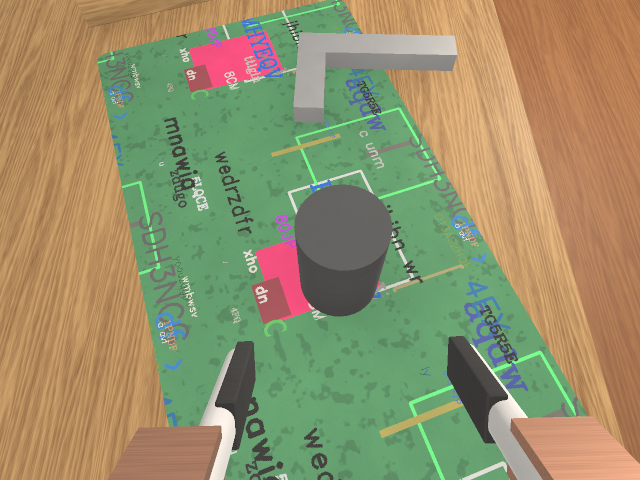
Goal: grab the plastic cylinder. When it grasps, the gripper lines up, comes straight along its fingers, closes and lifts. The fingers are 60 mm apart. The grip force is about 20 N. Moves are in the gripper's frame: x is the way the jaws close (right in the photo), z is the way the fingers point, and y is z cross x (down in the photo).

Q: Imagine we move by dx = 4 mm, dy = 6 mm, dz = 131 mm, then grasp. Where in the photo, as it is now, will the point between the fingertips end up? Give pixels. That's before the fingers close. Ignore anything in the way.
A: (340, 262)

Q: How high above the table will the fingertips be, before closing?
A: 52 mm

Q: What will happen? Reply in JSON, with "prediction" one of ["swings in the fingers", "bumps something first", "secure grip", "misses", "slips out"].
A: {"prediction": "secure grip"}

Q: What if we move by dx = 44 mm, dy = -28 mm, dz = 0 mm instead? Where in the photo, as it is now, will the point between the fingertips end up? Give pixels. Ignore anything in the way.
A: (497, 267)

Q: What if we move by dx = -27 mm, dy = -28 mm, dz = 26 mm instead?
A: (269, 252)

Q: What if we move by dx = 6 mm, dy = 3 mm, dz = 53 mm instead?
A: (355, 305)

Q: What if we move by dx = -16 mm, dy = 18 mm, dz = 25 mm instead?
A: (303, 371)

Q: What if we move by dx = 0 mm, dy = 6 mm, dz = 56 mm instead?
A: (341, 309)

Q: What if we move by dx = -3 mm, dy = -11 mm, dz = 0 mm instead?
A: (342, 324)

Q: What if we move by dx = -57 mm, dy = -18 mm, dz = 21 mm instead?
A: (181, 287)
